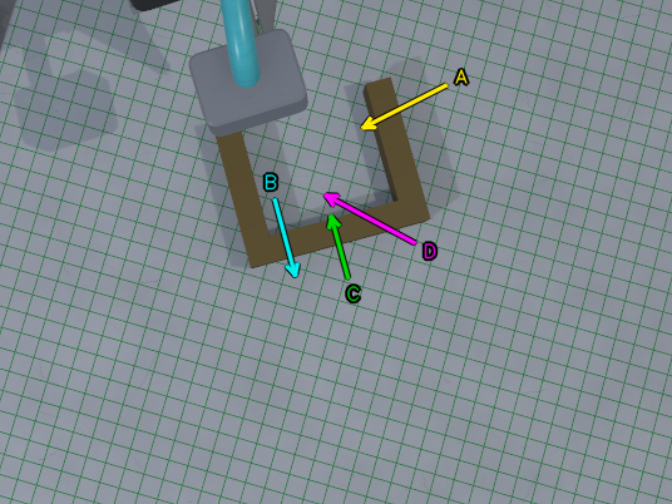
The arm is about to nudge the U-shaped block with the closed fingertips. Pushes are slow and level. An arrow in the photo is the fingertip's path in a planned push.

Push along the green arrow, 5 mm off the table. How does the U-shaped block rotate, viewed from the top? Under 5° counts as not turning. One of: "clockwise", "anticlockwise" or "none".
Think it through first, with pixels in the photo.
The push goes from (347, 277) to (331, 216).
In the photo, it goes mostly up.
The center of mass is at (325, 191).
The push's line passes through the center of mass.
Pushing up, through the center of mass, slides it with almost no turn.
Answer: none
